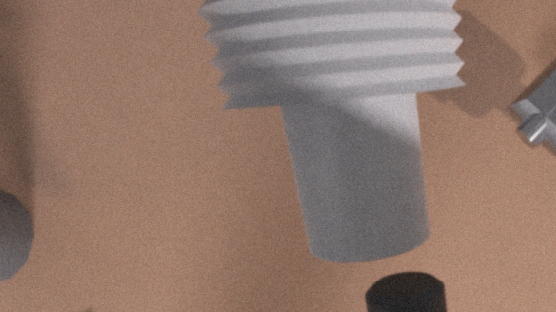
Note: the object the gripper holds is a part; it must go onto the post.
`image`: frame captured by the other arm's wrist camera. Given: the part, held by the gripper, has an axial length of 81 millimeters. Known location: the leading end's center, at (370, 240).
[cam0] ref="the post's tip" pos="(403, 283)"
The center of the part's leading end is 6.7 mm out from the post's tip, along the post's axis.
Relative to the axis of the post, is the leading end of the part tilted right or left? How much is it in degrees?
0°

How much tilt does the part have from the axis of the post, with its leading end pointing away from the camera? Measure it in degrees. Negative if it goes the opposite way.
+1

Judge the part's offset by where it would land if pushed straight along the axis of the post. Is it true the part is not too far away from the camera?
No

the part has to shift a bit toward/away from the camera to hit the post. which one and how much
toward, 2.0 mm
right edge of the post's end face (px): (435, 278)
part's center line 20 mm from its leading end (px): (348, 99)
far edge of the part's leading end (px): (369, 224)
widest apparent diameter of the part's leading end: 121 px
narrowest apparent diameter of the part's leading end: 37 px
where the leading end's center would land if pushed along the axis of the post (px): (377, 282)
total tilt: 1°
